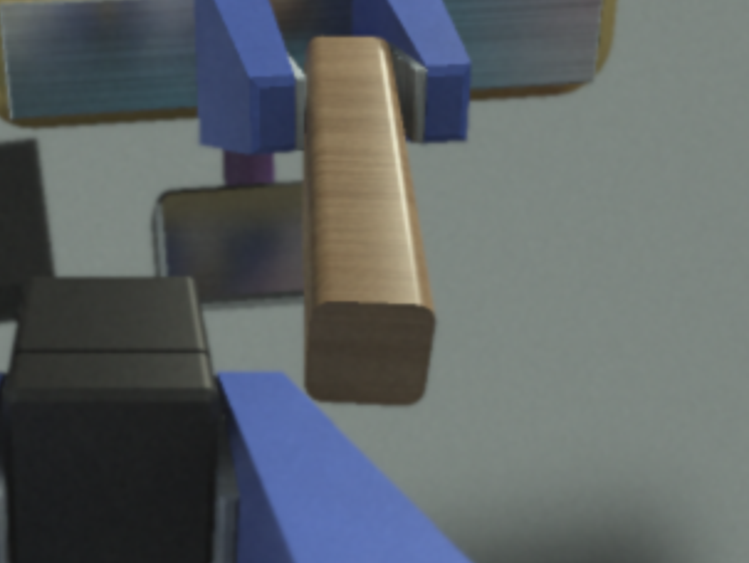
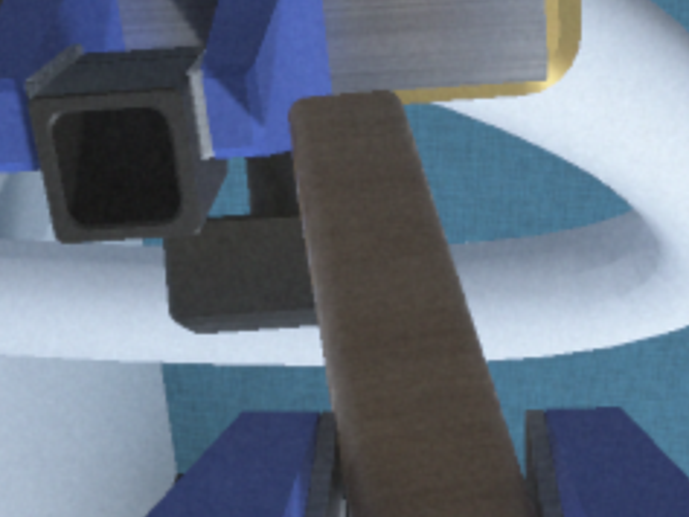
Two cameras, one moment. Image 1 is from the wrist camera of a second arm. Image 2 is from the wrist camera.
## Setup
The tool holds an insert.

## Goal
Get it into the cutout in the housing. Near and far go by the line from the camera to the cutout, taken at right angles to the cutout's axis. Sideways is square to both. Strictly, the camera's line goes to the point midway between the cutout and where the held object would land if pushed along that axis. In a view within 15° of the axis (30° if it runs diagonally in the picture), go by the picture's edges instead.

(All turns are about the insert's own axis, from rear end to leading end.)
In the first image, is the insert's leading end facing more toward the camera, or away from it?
Toward
